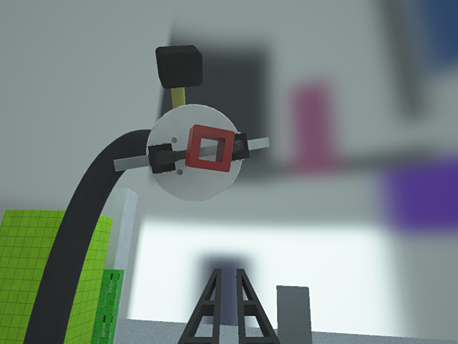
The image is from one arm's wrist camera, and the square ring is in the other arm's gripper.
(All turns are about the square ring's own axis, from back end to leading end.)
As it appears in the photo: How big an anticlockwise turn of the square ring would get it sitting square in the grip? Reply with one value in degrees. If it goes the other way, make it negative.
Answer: 17

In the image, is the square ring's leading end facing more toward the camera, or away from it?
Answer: toward

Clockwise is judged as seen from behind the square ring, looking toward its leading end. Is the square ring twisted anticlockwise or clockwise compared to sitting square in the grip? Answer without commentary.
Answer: anticlockwise

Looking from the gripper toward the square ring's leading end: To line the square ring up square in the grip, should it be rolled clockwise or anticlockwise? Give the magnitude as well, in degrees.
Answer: 17° clockwise

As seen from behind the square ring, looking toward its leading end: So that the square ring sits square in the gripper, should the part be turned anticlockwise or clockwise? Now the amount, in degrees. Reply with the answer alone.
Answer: 17° clockwise
